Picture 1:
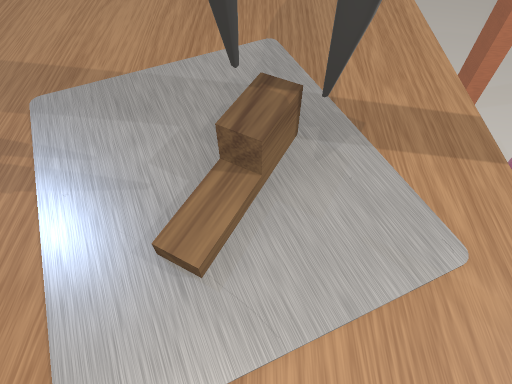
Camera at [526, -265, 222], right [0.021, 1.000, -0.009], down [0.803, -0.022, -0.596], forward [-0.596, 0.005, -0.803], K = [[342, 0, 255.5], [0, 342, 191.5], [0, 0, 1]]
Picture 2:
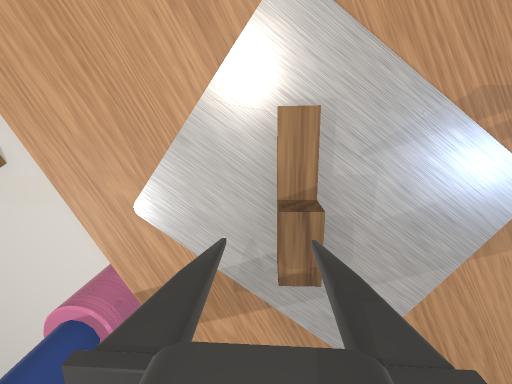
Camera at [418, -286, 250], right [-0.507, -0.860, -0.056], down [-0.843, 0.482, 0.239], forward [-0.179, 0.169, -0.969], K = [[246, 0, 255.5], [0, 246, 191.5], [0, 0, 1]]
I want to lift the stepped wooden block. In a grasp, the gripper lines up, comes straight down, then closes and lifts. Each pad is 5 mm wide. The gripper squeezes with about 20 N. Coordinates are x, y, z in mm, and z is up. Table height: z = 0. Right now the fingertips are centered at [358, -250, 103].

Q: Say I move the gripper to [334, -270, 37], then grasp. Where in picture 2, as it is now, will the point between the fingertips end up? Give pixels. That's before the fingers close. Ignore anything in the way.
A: [300, 221]

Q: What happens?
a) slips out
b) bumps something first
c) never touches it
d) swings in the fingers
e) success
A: e

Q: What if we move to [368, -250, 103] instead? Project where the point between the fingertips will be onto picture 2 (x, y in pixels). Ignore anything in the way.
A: [260, 229]

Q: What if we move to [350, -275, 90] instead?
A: [305, 226]
